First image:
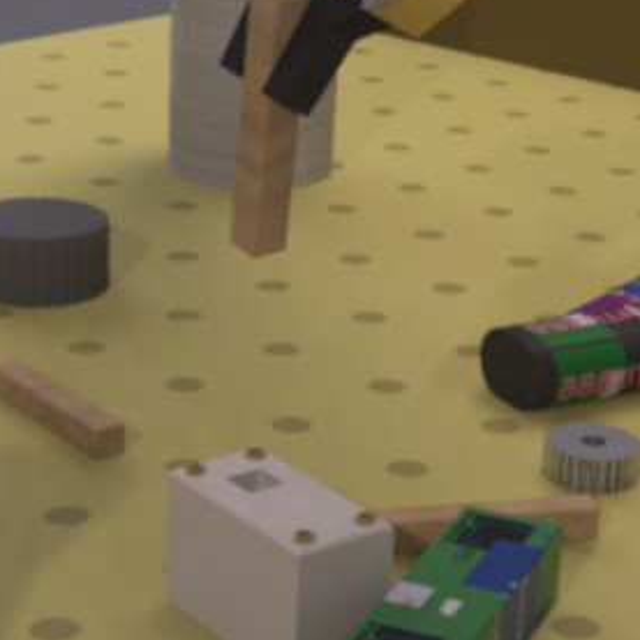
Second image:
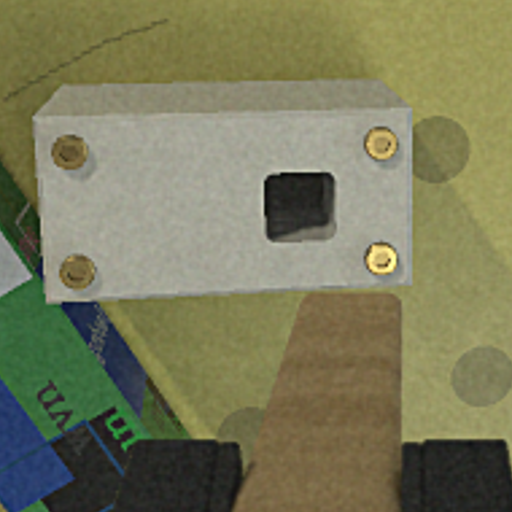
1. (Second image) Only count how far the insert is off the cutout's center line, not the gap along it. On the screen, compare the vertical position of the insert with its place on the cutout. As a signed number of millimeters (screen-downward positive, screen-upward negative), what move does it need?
+1 mm

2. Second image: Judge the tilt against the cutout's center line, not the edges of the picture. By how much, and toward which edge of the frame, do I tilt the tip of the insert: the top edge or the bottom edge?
3° toward the top edge

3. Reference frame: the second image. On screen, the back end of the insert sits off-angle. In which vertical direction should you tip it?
Down

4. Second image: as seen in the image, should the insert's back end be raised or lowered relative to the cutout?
it should be lowered.

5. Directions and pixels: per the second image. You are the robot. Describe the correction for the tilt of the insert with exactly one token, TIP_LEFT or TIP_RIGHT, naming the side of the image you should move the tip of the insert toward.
TIP_LEFT
